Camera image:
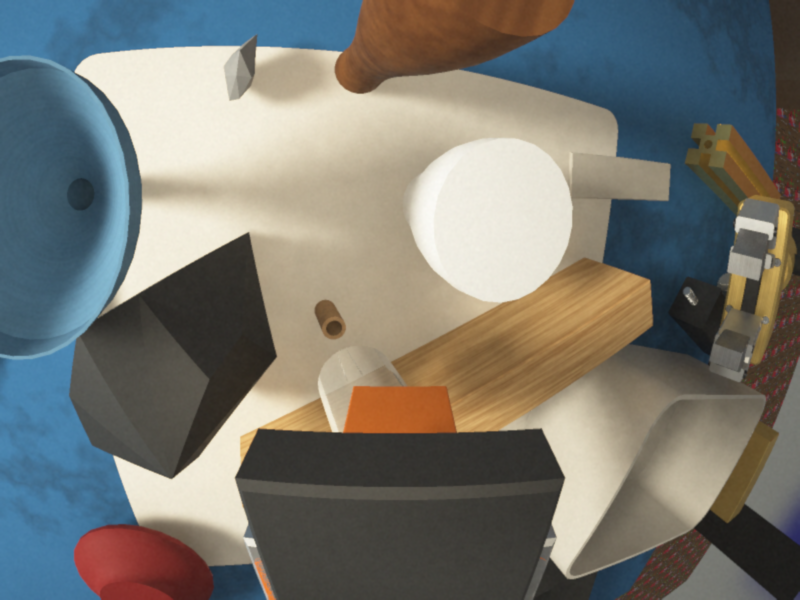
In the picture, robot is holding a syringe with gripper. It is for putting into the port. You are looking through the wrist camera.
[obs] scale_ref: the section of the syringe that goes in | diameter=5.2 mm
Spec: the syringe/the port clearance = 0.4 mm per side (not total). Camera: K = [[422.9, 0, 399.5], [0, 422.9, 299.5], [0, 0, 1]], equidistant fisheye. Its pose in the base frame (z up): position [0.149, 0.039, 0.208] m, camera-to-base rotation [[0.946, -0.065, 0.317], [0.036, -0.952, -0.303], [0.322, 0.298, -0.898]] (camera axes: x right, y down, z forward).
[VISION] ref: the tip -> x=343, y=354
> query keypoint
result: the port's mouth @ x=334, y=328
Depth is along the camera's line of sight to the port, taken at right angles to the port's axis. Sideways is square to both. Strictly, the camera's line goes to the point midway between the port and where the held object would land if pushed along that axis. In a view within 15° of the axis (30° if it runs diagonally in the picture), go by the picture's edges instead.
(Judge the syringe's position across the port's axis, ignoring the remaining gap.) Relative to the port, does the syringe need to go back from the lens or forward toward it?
Forward toward the lens, 3.9 mm.

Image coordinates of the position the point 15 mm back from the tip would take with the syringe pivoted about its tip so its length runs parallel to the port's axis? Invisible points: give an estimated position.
x=353, y=374

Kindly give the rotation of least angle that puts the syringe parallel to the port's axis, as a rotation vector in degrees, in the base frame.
[0, 0, 0]

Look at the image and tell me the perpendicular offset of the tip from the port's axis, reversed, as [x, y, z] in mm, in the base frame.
[-0.4, 4.1, 0.0]

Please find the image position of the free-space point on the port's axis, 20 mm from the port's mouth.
x=345, y=350

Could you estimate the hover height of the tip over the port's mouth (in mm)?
14.5 mm

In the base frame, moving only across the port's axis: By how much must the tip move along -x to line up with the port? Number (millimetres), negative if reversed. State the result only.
+0.4

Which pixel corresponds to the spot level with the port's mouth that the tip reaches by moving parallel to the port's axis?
x=335, y=338

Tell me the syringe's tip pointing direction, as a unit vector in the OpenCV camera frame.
[-0.32, -0.30, 0.90]

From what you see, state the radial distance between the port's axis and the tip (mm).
4.1 mm
